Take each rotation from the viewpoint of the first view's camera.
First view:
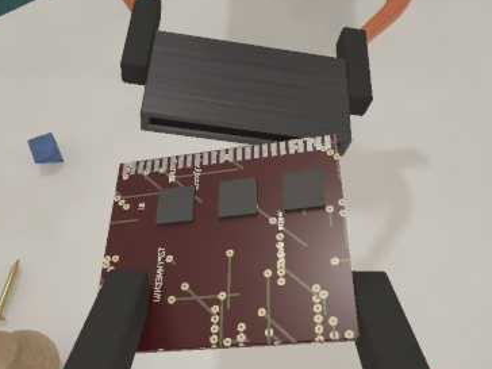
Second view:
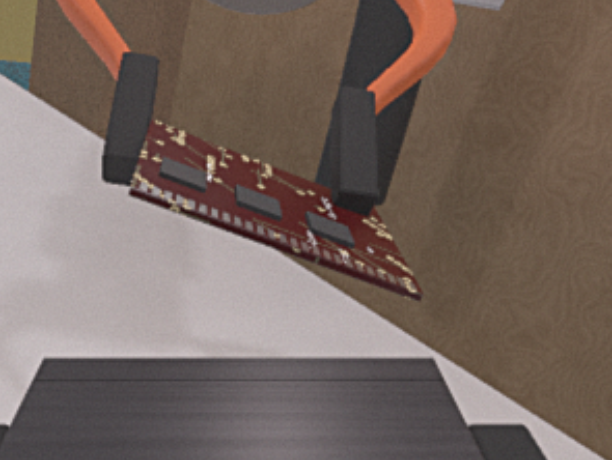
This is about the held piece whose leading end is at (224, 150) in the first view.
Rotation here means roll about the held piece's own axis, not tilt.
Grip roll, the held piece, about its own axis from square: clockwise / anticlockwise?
Anticlockwise
